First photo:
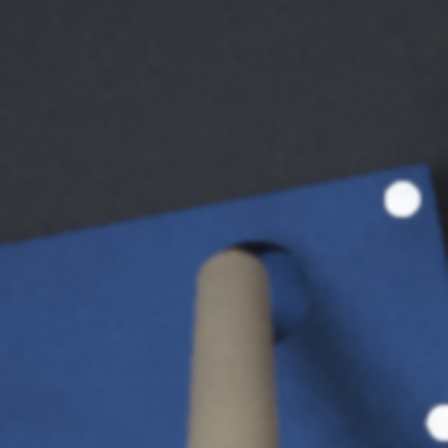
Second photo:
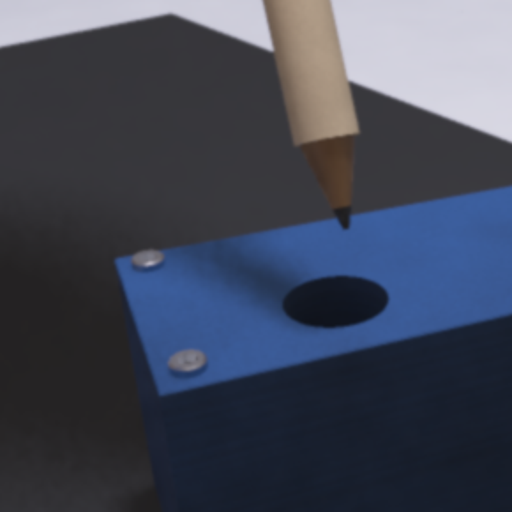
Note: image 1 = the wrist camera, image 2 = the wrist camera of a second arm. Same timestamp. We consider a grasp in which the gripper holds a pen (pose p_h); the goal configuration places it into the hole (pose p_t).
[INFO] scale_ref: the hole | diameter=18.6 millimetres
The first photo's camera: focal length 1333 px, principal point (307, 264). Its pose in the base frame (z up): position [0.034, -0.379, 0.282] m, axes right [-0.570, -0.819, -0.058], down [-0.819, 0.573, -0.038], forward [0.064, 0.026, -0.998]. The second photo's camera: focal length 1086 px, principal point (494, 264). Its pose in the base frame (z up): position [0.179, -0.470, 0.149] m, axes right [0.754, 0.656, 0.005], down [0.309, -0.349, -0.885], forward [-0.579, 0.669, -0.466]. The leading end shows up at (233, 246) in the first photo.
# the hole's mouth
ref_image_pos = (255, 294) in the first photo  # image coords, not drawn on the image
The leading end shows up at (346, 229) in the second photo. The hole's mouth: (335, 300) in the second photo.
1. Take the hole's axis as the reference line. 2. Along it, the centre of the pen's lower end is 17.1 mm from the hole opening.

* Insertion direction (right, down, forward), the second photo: [0.00, 0.88, 0.47]
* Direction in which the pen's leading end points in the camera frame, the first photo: [-0.05, -0.39, 0.92]

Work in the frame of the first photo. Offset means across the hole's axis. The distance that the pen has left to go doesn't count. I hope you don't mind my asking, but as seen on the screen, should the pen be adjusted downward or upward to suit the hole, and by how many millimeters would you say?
Downward, 7.3 mm

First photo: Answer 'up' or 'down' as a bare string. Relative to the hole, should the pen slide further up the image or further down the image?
down

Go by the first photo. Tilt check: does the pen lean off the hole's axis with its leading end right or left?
Left

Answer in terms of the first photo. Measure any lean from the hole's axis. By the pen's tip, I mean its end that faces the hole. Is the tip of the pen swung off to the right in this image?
No.
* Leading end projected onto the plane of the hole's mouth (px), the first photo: (244, 251)
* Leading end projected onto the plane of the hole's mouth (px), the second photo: (352, 320)

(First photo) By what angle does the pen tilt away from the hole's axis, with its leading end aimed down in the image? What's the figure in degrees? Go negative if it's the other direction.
-25

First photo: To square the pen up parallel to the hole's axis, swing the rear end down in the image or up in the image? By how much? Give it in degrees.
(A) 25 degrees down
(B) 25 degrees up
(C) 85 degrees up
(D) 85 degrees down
B

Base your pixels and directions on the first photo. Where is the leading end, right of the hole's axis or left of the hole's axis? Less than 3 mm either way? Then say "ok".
ok

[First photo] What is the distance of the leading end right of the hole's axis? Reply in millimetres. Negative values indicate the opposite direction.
-1.9
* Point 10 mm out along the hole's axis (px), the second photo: (332, 250)
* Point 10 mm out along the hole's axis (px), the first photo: (249, 293)
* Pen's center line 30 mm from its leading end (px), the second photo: (306, 47)
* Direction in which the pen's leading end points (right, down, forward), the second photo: [0.20, 0.98, 0.07]
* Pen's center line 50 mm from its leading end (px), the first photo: (233, 399)
